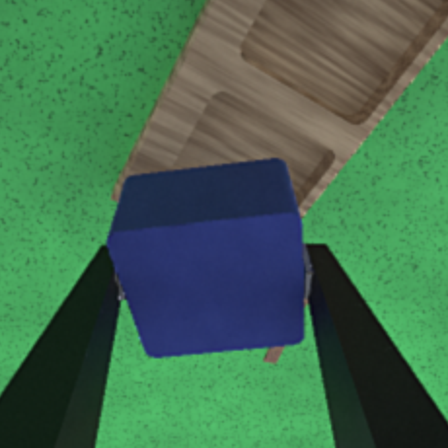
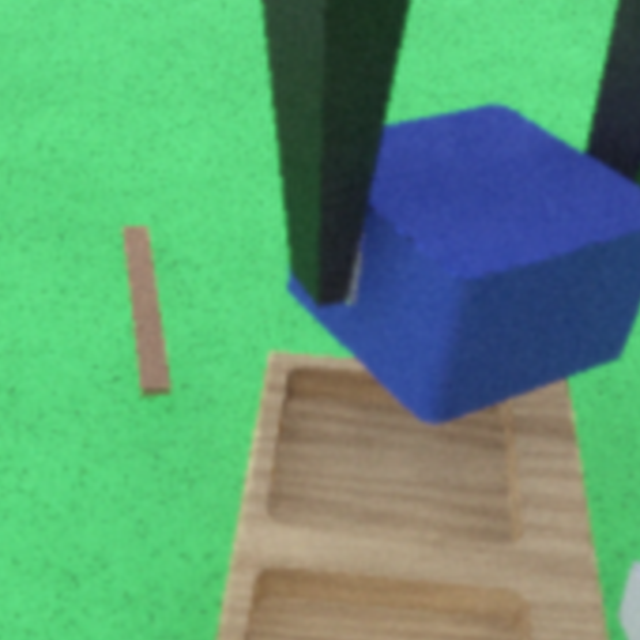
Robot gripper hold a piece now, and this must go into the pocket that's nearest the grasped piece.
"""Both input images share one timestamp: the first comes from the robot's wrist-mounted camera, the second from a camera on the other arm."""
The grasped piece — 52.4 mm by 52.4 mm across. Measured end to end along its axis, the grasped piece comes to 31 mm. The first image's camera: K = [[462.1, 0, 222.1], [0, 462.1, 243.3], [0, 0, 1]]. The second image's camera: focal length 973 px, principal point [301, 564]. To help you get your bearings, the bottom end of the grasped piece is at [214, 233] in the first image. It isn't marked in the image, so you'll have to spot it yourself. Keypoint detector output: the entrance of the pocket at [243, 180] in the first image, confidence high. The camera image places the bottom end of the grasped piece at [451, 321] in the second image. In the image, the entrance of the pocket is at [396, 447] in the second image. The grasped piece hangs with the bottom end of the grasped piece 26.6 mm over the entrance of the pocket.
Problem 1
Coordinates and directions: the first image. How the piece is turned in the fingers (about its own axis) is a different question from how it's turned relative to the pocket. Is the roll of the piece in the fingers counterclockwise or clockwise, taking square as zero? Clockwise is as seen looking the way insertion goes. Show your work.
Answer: Across its leading end, its midline runs from [140, 241] to [290, 224]
Square in the fingers, that would run from [138, 233] to [289, 232]
So it's rolled about 8° counterclockwise
Answer: Counterclockwise

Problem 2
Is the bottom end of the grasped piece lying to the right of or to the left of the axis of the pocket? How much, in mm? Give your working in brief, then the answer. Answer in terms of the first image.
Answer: Leading end at [214, 233], pocket at [243, 180]
Gap along the axis ≈ 26.6 mm
Pushed straight in, it lands at [211, 192]
Its miss has a component of 33.2 px left
Scale that way ≈ 2.57 px/mm
Offset = 33.2 / 2.57 = 12.9 mm
Answer: 12.9 mm left

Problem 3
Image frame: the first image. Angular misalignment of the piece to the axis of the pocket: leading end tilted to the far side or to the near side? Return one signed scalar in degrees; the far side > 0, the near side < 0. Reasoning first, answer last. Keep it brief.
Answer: Leading end at [214, 233]
30 mm back along its center line: [214, 293]
If it were straight, that would be at [218, 293]
The difference has a component of 0.9 px to the near side
At about 2.45 px/mm, that's 0.9 / 2.45 = 0.4 mm
Its back end leans asin(0.4 / 30) = 1° that way, so its leading end points to the far side
Answer: +1

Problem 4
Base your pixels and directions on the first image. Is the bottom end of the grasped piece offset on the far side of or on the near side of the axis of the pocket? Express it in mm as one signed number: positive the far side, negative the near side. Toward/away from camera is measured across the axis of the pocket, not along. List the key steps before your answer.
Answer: The first image: leading end at [214, 233], pocket at [243, 180]
The second image: leading end at [451, 321], pocket at [396, 447]
Let g be the gap along the axis, d the offset away from the first image's camera, and s the offset to the right in the first image
s ≈ -12.9 mm
In the first image it looks 15.9 mm out along the axis: 0.51 g + 0.86 d + 0.06 s = 15.9
In the second image it looks 27.5 mm out along the axis: 0.76 g + 0.49 d - 0.43 s = 27.5
Solving: g = 26.5 mm, d = 3.7 mm
Answer: +3.7

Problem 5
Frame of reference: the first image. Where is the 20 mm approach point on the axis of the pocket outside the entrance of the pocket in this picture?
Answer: [248, 209]

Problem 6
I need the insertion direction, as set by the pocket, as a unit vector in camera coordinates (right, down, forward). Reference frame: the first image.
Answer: [-0.06, -0.62, 0.79]

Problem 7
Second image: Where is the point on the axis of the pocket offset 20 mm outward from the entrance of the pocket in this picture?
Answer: [407, 374]

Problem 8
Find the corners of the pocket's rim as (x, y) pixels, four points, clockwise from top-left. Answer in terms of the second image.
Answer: [288, 364], [510, 384], [524, 546], [263, 522]

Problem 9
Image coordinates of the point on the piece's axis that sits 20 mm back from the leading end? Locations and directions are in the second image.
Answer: [472, 232]

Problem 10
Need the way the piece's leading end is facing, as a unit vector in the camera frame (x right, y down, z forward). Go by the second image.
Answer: [-0.08, 0.67, 0.74]

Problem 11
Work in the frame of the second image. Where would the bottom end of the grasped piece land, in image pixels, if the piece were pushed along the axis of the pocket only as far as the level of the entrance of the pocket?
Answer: [433, 420]
